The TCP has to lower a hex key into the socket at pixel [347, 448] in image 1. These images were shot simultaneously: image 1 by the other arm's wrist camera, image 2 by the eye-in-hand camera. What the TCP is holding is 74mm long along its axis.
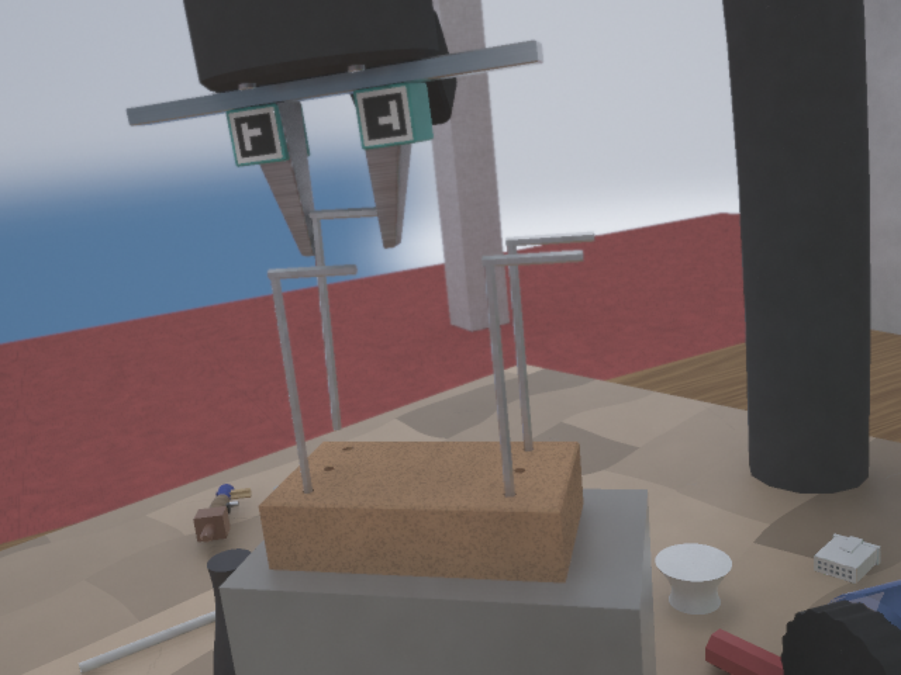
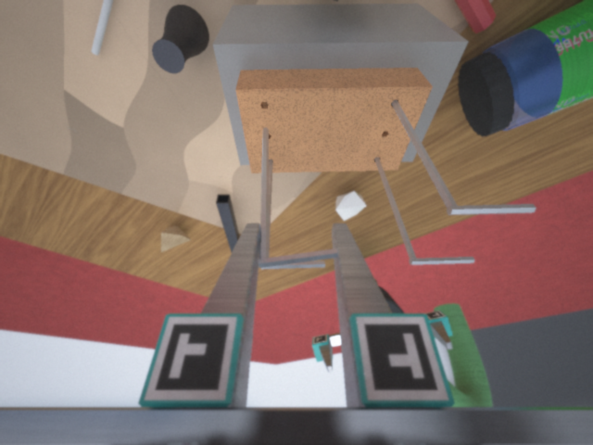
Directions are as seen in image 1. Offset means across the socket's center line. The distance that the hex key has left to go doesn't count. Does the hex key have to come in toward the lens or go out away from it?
out
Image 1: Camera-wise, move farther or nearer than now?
Farther
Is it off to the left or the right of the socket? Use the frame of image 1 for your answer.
left
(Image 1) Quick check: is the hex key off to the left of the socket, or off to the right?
It's off to the left.
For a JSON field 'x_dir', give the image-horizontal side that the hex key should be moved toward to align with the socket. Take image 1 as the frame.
right
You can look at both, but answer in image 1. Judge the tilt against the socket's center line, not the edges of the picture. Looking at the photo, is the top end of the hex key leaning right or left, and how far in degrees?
Right, 2°
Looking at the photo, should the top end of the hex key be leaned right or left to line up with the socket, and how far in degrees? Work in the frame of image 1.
Left, 2°
